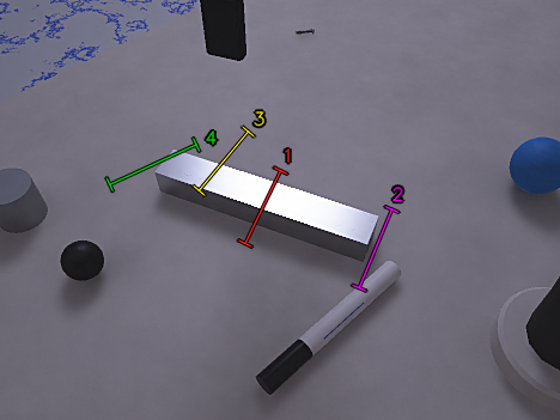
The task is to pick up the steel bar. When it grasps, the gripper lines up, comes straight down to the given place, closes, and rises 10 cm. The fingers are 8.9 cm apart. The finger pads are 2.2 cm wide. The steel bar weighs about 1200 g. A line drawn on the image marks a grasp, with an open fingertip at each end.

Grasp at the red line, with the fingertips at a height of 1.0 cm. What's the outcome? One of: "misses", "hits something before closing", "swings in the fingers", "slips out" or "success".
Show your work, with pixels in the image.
Open fingertips: (245, 243) and (280, 170)
Way in: clear.
The fingers overlap it by 1.5 cm from their tips.
Width at the pads: 3.3 cm
Once gripped, the pads press on it about 5° from head-on.
Weight: about 1200 g
Center of mass: (263, 203), 0.0 cm horizontally from the middle of where it's gripped
The pads can hold that.
Answer: success
